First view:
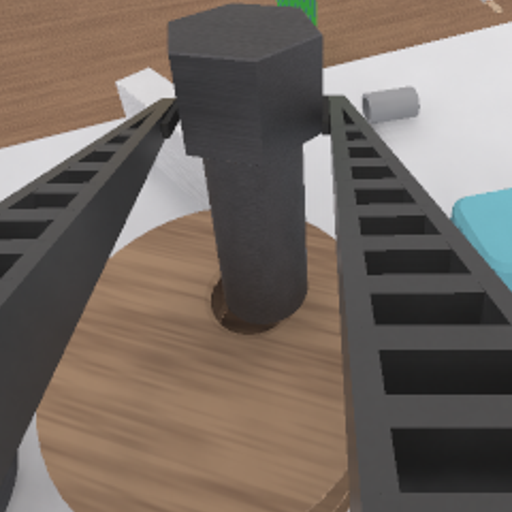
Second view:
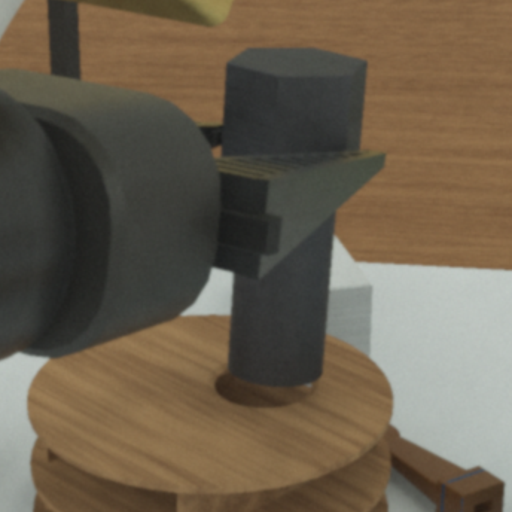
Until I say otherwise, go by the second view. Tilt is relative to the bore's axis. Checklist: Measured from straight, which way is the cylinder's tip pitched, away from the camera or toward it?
The tip is pitched 5° toward the camera.
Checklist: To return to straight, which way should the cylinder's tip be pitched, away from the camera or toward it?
The tip should be pitched 5° away from the camera.
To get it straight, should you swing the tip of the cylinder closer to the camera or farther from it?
farther
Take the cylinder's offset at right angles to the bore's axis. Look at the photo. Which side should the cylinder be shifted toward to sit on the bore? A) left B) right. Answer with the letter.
A
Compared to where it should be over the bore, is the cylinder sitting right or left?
right
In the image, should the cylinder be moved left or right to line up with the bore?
Left
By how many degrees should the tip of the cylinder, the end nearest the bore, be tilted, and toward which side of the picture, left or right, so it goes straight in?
3° to the right
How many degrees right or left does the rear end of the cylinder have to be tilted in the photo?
3° left.
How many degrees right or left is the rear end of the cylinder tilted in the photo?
3° right.
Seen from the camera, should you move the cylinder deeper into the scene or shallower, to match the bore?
Deeper
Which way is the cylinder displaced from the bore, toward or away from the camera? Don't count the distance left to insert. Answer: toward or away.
toward
